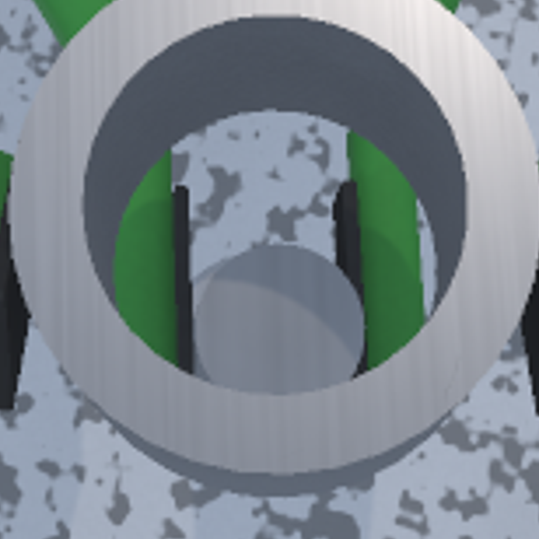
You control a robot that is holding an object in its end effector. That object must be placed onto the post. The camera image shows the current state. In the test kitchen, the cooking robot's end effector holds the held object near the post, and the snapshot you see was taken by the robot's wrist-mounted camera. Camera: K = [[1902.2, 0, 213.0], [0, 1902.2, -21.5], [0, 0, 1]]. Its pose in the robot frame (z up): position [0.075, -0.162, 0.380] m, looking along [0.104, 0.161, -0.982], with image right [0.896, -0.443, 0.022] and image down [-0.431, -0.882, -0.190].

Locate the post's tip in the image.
(280, 329)

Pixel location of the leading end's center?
(274, 267)

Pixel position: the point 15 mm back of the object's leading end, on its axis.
(274, 217)

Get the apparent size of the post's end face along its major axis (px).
172 px

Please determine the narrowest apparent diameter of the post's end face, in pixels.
168 px

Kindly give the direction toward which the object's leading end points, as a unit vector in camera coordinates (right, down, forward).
[0.03, 0.32, 0.95]

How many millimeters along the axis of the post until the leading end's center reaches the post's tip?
Can't tell exactly when looking along the axis: roughly 0 to 9 mm. A side view would help.

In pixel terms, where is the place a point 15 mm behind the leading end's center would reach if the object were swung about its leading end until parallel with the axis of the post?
(291, 247)

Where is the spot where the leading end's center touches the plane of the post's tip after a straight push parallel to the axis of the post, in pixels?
(271, 270)

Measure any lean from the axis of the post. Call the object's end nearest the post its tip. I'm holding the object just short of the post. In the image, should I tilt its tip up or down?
Up

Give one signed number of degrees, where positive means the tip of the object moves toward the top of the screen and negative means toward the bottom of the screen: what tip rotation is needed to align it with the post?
6

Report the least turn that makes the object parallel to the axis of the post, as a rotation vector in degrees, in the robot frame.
[7, 0, 0]

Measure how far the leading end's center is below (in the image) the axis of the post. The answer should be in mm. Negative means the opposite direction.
-3.5

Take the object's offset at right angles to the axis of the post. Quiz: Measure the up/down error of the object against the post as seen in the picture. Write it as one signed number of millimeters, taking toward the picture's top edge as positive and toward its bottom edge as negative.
+3.5 mm

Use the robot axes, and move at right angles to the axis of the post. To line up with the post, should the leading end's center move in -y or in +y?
-y

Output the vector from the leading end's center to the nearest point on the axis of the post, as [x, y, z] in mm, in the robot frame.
[-1.1, -3.4, 0.1]

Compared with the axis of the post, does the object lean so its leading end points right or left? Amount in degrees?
Right, 3°

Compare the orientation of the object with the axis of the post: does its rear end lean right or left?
Left

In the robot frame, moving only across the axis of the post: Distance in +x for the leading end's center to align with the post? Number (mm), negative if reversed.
-1.1
